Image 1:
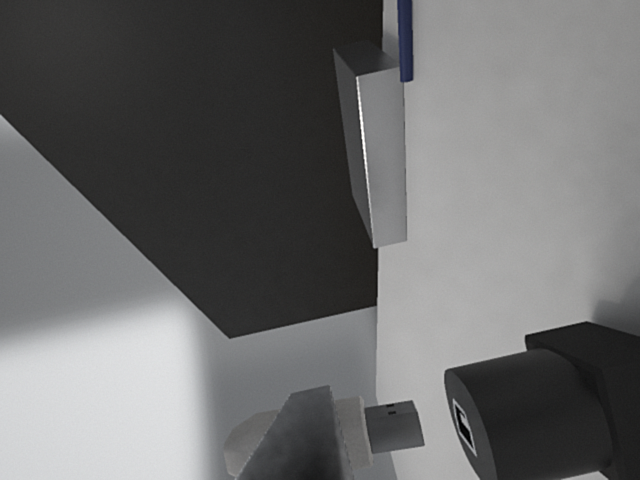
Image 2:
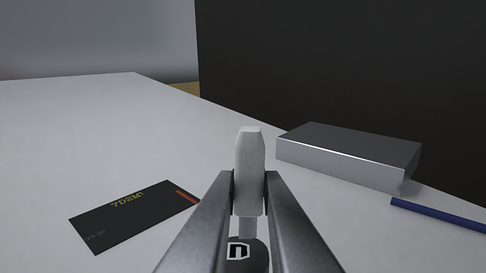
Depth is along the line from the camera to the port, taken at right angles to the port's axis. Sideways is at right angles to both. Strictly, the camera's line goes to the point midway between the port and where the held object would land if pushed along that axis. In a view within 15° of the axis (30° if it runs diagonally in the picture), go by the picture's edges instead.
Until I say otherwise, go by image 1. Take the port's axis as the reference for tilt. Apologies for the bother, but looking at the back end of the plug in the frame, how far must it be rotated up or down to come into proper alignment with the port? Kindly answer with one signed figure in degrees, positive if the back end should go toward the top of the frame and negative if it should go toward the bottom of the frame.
-3°

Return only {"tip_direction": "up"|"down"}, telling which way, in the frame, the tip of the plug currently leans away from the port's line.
{"tip_direction": "down"}

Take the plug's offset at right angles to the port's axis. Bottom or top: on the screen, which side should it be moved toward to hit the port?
bottom

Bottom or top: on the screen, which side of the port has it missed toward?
top

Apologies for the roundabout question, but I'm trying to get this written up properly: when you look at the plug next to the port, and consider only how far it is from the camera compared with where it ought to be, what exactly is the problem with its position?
It's too close to the camera

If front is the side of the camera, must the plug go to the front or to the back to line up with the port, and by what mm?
To the back, 3 mm.

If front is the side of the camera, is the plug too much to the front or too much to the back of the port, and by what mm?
Too much to the front, 3 mm.

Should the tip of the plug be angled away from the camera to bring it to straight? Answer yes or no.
yes
